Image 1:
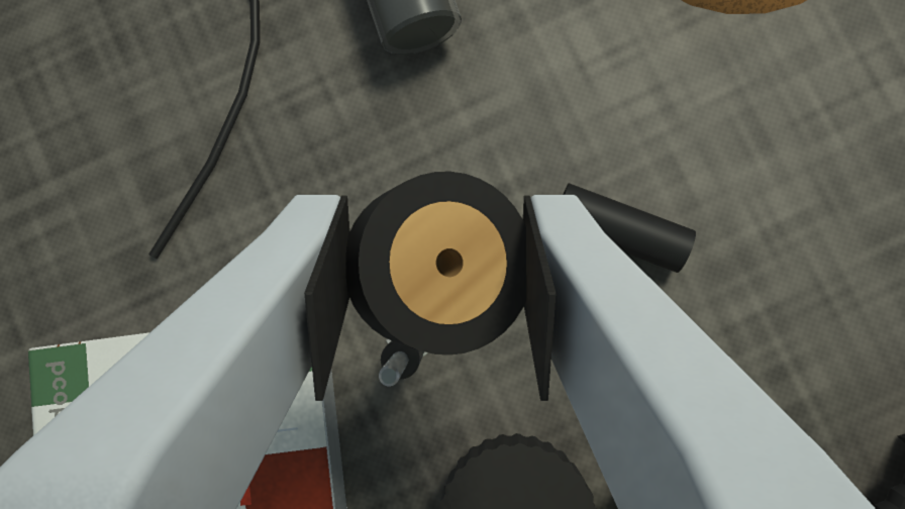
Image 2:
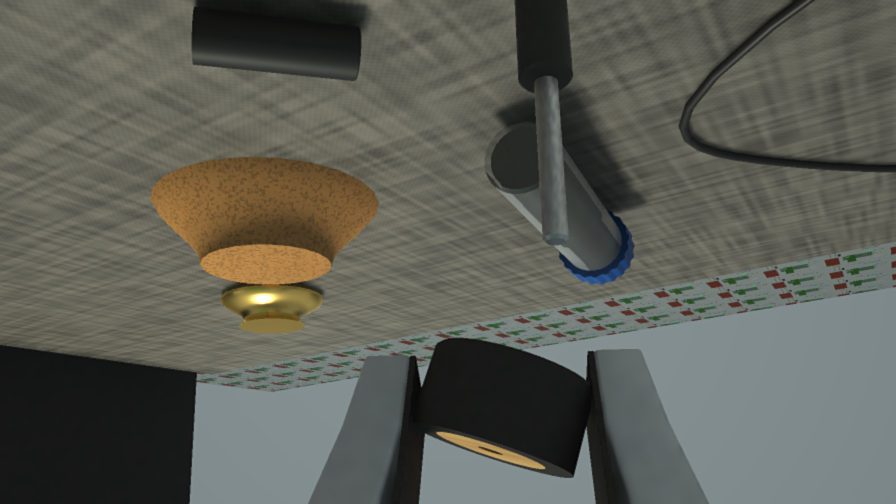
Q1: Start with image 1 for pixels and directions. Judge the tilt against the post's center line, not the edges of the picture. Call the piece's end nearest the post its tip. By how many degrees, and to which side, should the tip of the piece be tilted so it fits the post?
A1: 18° to the right

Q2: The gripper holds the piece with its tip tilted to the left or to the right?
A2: The tip is tilted to the left.

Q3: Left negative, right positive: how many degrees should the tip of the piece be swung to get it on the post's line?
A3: 18°

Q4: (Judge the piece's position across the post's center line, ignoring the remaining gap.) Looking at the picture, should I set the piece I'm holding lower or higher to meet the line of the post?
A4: lower

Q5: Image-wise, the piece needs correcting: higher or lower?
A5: Lower

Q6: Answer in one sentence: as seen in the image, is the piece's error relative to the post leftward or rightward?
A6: Its error is rightward.

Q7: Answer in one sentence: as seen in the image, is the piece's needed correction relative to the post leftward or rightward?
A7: Its needed correction is leftward.
